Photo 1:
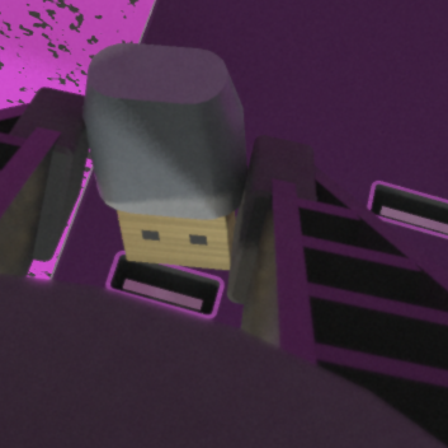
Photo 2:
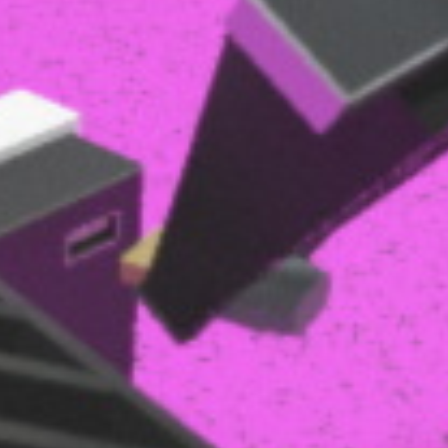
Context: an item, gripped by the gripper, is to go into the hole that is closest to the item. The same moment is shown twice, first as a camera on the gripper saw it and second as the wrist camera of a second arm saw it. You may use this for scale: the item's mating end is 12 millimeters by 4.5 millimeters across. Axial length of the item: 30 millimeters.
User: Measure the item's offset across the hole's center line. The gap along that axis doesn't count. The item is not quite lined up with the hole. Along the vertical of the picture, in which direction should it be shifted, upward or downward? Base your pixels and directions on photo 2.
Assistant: Downward
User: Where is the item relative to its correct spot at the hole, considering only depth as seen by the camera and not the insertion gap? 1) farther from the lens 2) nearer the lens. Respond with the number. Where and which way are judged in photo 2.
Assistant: 2
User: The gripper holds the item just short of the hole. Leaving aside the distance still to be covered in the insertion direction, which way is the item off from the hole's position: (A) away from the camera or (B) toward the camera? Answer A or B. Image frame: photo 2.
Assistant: B
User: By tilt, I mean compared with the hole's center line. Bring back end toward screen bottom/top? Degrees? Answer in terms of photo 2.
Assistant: Toward screen bottom, 9°
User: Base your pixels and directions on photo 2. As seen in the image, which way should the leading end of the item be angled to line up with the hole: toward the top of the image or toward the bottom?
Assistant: top
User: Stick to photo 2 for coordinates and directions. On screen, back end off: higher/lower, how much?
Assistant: Higher, 9°
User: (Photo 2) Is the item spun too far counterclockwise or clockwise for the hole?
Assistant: Counterclockwise
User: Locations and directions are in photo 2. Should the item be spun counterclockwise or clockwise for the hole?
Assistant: Clockwise
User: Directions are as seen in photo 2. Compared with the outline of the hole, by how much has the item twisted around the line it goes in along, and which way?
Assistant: Anticlockwise, 4°.
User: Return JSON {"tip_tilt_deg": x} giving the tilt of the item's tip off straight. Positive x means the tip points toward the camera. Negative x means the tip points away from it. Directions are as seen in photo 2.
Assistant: {"tip_tilt_deg": 8}
